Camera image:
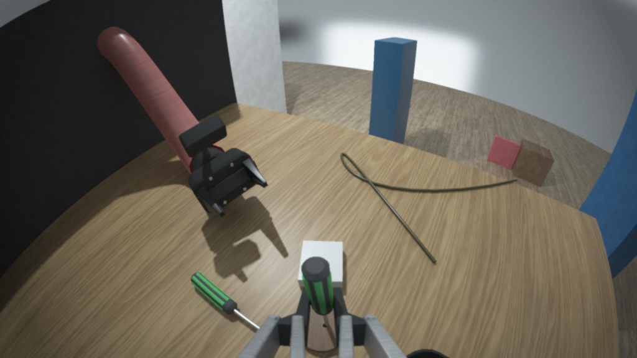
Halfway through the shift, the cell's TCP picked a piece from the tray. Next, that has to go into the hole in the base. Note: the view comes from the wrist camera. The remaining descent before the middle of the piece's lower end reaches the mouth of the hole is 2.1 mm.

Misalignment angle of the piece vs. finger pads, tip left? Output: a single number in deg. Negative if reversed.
-4
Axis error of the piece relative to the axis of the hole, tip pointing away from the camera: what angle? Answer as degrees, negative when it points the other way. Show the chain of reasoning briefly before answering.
Tip at (327, 323)
50 mm back along its center line: (323, 308)
If it were straight, that would be at (326, 308)
The difference has a component of 0.2 px closer to the camera
At about 1.08 px/mm, that's 0.2 / 1.08 = 0.2 mm
Its top leans asin(0.2 / 50) = 0° that way
Answer: 0
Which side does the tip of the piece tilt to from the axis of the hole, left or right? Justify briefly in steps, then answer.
Tip at (327, 323)
50 mm back along its center line: (323, 308)
If it were straight, that would be at (326, 308)
The difference has a component of 2.7 px left
At about 1.21 px/mm, that's 2.7 / 1.21 = 2.2 mm
Its top leans asin(2.2 / 50) = 3° that way, so its tip points right
Answer: Right
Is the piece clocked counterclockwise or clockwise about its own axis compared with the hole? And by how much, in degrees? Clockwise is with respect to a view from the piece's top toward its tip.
Hard to tell from this view: probably between 19° clockwise and 37° counterclockwise. A closer look or another angle would help.
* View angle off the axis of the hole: 15°
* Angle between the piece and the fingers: 52°
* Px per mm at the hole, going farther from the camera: 0.9
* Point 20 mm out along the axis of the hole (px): (324, 320)
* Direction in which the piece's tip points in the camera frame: [0.07, 0.78, 0.62]
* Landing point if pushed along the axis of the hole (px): (327, 324)
